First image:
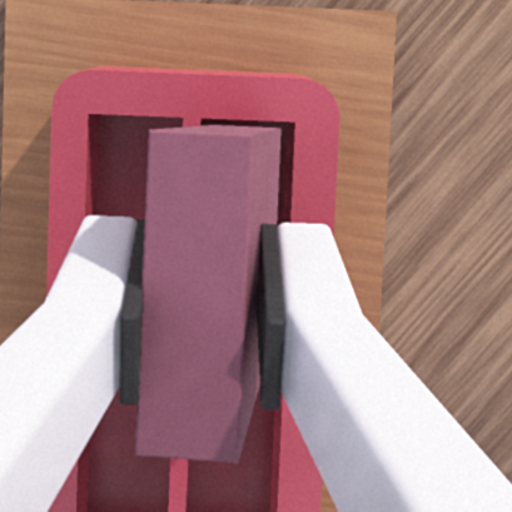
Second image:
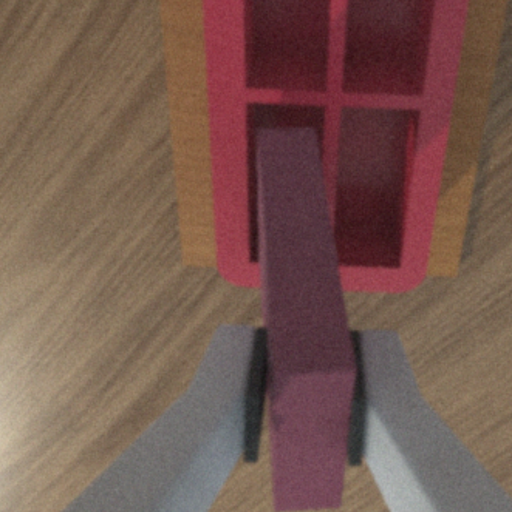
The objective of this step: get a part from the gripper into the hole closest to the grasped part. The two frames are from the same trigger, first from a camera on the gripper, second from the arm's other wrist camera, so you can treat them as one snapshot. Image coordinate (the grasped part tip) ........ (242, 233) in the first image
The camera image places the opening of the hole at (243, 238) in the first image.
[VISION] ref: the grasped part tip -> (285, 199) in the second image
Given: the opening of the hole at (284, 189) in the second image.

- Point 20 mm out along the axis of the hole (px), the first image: (246, 259)
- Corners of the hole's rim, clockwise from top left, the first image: (200, 118), (295, 121), (284, 356), (191, 353)
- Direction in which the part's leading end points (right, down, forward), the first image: [0.09, -0.01, 1.00]
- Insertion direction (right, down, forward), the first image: [-0.02, -0.08, 1.00]
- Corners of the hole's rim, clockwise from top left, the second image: (245, 102), (326, 105), (318, 265), (249, 262)
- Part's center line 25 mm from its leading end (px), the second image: (292, 268)
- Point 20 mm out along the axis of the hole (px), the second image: (280, 238)
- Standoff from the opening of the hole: 2.2 mm
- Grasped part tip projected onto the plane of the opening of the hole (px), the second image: (285, 194)
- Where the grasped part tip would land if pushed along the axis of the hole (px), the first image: (242, 231)

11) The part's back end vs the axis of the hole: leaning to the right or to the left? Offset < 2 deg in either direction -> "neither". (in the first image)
Left

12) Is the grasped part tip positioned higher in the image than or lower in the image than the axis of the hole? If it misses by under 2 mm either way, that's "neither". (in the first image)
neither

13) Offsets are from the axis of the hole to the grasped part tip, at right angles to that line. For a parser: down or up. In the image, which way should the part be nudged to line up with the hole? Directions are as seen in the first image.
down

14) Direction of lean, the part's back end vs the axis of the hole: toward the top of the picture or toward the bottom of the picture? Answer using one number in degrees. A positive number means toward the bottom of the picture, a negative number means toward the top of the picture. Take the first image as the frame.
-4.2

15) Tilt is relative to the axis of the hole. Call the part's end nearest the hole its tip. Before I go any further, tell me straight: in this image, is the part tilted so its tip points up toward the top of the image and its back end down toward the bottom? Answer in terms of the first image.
No

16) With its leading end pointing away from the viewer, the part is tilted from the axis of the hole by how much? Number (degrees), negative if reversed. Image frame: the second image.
-3.5

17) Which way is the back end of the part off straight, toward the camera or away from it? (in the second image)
Away from the camera, by 3.5°.
